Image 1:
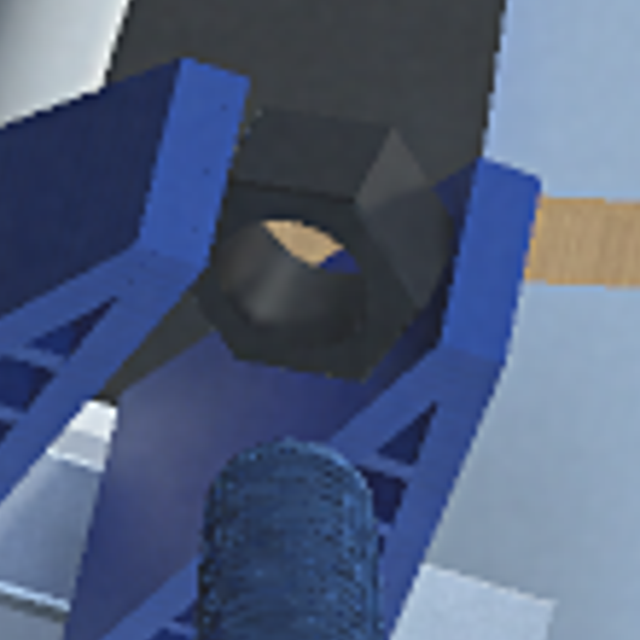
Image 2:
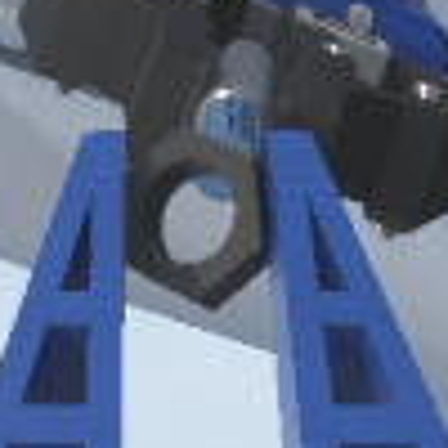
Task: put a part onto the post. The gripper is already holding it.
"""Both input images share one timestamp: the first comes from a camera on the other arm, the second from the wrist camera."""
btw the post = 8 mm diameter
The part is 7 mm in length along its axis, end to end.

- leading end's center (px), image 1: (292, 285)
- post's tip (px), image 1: (289, 515)
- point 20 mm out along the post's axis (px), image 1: (290, 344)
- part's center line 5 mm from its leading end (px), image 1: (321, 229)
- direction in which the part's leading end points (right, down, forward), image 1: [-0.35, 0.65, -0.67]
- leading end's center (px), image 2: (206, 225)
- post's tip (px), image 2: (222, 166)
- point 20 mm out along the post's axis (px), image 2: (211, 209)
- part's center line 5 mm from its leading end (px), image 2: (193, 214)
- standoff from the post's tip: 27.6 mm
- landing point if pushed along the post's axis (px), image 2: (222, 163)
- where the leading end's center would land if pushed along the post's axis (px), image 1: (291, 510)

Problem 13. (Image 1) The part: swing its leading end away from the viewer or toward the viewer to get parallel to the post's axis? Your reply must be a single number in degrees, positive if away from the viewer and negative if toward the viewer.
-19

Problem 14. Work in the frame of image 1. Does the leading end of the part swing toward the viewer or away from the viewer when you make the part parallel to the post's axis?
toward

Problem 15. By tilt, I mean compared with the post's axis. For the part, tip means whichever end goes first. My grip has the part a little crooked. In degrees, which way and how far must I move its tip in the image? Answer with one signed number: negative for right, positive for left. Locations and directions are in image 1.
-18°

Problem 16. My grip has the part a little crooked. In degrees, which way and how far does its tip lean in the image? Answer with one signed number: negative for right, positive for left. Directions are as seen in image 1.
18°

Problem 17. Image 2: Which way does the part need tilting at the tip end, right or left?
Left

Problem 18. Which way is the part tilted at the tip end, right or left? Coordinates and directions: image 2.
Right
